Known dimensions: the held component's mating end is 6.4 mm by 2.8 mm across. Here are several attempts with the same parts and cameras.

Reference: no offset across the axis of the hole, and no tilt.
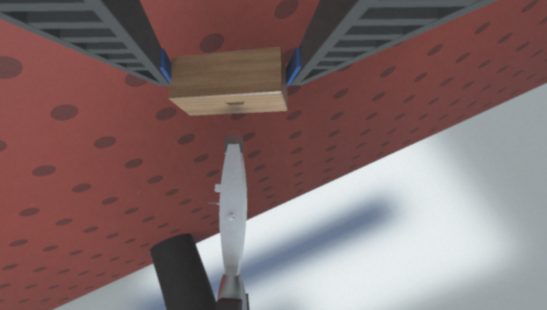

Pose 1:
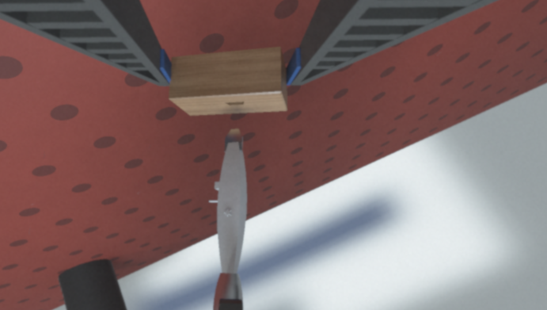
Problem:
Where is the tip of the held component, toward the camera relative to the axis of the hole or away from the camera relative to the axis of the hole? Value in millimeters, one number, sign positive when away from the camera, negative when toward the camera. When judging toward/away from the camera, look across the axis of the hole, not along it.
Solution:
1.8

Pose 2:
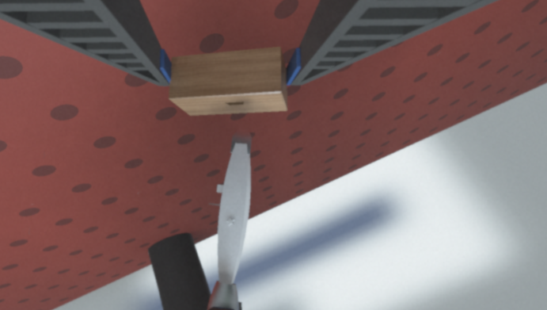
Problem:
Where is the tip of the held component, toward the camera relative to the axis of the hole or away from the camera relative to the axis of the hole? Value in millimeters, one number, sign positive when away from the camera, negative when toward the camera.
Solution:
-8.6

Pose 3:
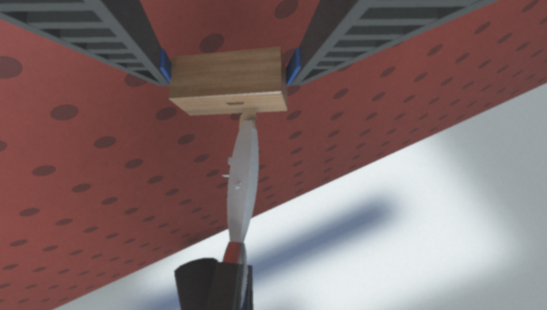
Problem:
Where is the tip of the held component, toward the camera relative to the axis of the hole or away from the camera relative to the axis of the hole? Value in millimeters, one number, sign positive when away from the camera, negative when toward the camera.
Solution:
5.3

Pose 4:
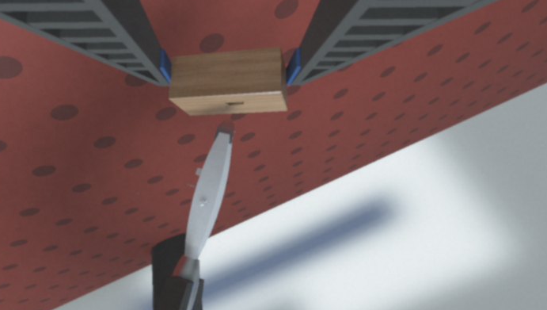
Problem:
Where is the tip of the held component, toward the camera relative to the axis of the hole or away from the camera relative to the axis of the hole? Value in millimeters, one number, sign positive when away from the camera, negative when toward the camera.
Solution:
-1.1

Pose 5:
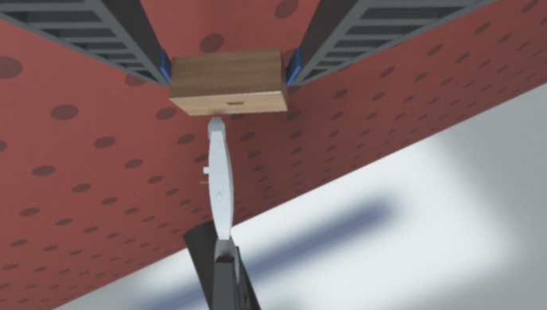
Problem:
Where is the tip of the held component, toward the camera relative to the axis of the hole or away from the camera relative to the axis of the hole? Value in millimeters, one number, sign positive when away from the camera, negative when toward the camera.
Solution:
8.7

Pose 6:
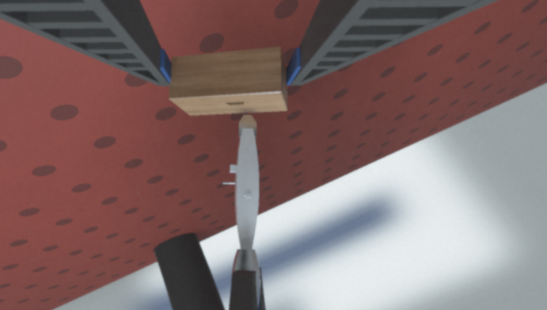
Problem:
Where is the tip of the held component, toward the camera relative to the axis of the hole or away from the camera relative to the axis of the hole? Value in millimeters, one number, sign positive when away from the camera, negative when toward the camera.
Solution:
6.8

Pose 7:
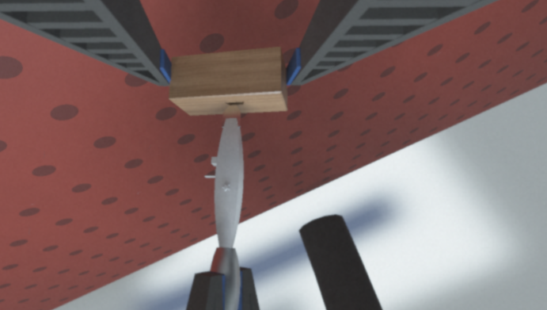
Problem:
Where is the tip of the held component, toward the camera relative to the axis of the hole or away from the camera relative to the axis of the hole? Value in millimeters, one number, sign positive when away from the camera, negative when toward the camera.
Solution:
-1.4
